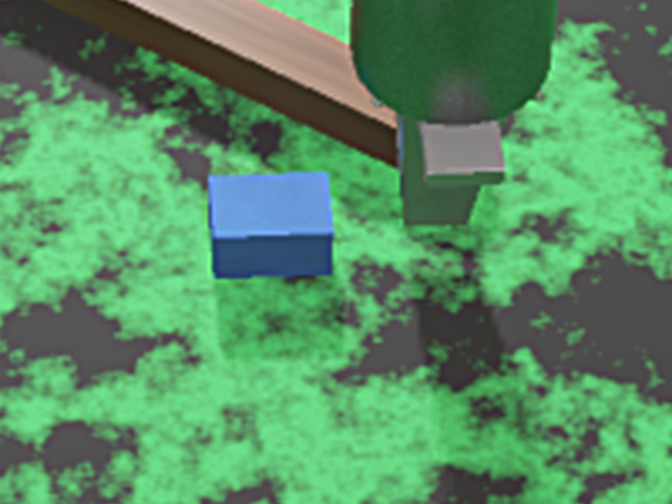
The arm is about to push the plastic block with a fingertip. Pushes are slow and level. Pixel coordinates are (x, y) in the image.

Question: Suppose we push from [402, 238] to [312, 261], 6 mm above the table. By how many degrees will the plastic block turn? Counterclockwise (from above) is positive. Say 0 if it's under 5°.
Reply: -18
